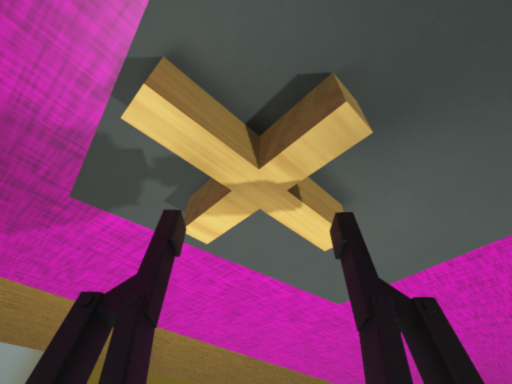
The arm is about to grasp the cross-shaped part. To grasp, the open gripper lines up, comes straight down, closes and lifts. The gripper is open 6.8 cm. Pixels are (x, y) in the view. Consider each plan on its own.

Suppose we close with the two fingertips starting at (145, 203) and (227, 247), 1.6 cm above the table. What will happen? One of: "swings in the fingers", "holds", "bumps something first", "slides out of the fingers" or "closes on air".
closes on air

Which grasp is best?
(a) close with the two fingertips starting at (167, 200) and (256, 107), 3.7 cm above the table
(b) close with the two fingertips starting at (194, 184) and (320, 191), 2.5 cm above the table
(b)

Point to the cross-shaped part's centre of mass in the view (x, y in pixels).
(259, 172)

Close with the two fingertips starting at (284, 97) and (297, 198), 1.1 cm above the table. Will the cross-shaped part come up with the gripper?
No.

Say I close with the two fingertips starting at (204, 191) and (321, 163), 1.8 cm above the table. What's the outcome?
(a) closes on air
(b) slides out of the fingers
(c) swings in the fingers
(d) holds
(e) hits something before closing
e

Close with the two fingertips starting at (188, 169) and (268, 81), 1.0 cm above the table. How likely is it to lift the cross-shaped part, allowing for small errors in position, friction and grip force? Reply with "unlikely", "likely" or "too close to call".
likely
